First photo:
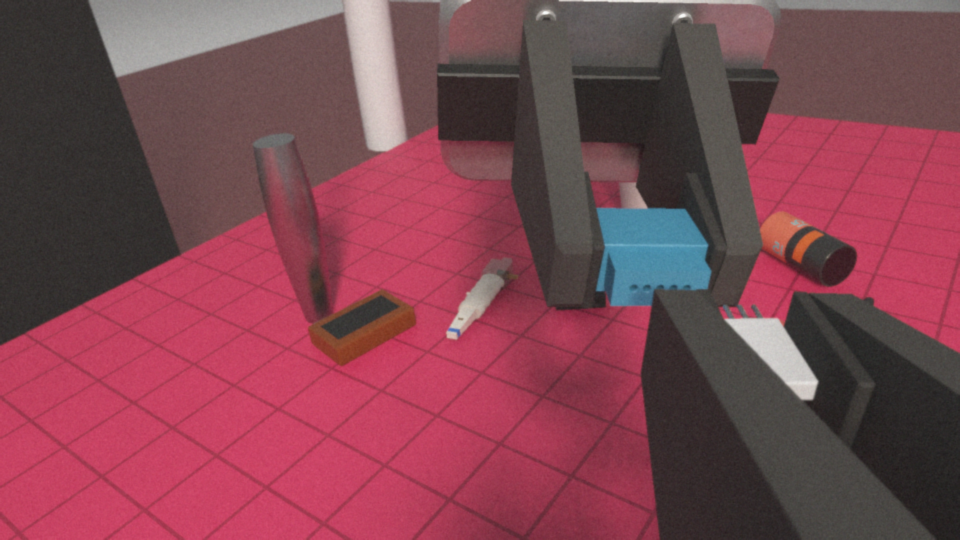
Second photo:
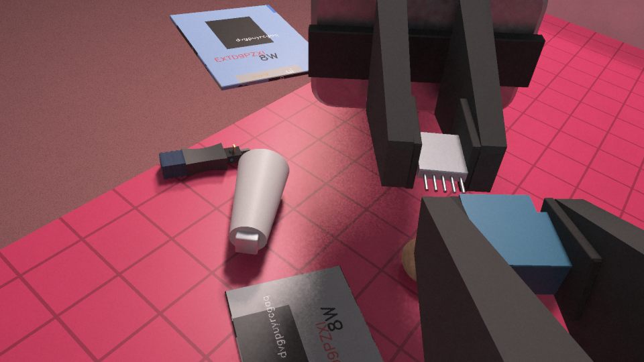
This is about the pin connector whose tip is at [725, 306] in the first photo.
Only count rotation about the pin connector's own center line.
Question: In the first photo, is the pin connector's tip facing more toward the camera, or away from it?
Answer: away
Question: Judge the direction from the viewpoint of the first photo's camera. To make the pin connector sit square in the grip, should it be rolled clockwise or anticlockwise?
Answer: clockwise
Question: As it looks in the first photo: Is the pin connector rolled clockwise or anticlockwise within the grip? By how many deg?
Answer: 2.5° anticlockwise
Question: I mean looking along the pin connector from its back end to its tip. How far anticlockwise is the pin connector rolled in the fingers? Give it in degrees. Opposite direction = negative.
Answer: 2.5
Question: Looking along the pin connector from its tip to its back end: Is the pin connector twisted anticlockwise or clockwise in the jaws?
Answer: clockwise
